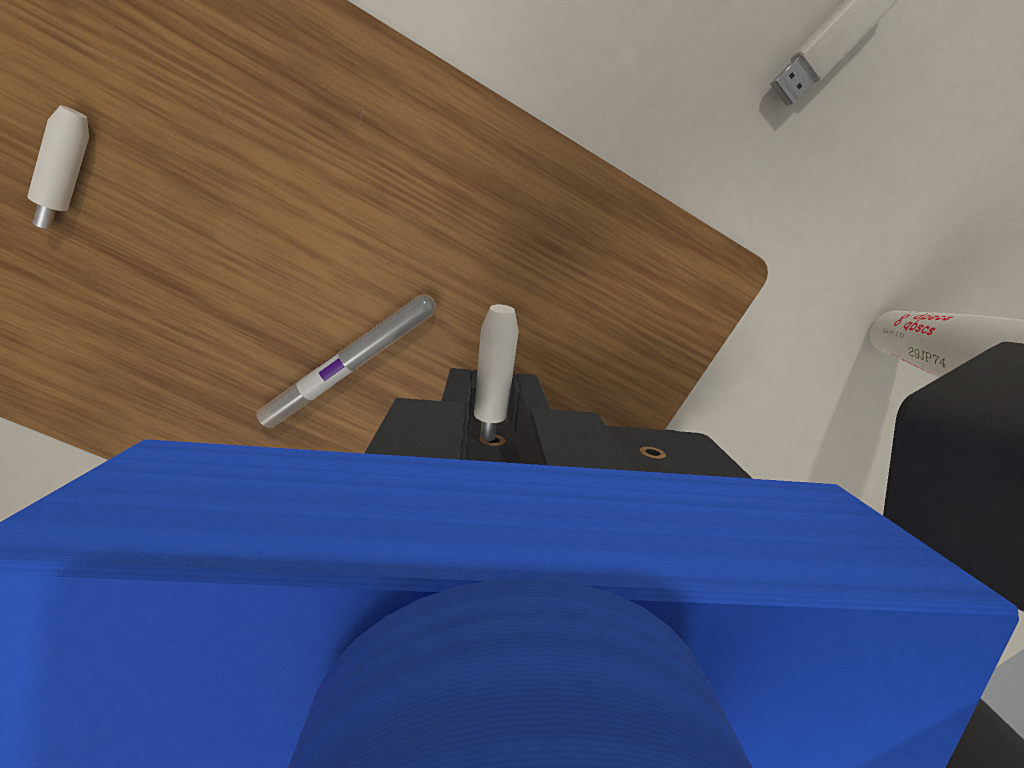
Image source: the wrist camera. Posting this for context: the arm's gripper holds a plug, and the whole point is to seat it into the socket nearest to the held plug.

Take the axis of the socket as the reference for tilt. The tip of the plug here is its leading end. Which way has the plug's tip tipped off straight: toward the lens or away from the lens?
Away from the lens, by 11°.
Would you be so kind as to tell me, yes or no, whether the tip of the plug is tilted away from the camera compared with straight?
Yes
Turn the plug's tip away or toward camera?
toward
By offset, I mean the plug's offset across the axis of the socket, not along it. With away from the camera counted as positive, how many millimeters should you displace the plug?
4 mm
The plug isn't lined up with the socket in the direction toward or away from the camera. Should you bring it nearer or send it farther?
Farther
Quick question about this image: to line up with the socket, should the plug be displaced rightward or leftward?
It should be displaced rightward.
